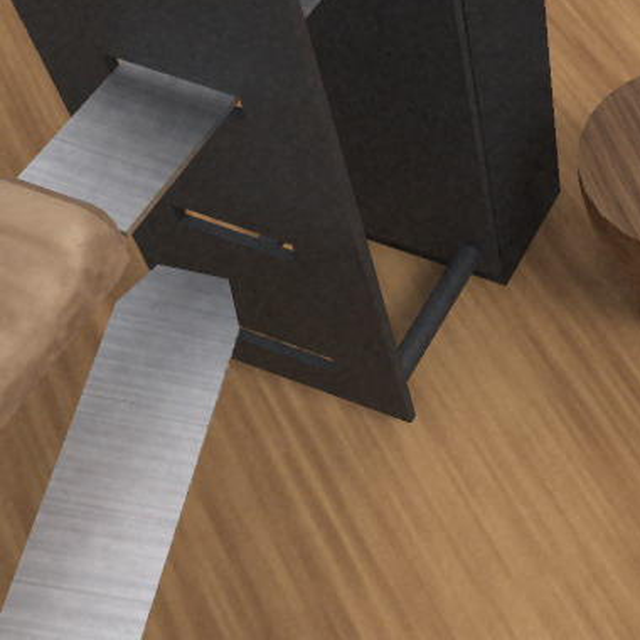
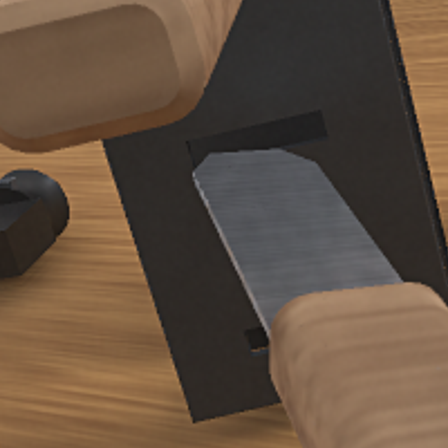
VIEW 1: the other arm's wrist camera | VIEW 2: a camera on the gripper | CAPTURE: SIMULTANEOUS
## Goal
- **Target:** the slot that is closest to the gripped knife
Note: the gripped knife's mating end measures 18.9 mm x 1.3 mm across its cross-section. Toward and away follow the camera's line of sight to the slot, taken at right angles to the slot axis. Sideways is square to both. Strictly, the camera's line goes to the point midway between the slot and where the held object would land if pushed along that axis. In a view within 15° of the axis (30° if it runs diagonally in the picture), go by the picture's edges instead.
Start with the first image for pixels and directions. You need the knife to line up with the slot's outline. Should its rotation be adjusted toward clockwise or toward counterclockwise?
It should be adjusted toward counterclockwise.
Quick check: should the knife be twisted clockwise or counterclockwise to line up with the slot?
counterclockwise
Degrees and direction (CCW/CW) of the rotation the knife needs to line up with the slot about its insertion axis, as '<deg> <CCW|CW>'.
14.7 CCW
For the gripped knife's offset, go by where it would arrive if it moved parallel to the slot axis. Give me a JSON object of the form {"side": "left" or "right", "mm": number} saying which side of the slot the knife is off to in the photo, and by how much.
{"side": "left", "mm": 1.5}
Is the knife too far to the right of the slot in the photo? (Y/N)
N
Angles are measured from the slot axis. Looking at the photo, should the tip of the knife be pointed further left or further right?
It should be pointed further right.
